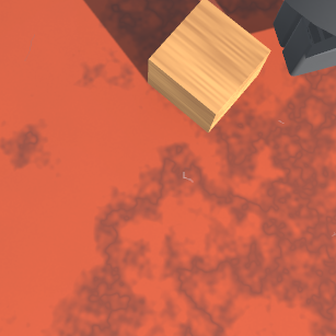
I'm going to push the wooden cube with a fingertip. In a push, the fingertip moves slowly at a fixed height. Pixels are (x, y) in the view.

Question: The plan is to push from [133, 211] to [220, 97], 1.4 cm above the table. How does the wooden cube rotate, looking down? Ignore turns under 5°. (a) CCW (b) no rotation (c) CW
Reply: a
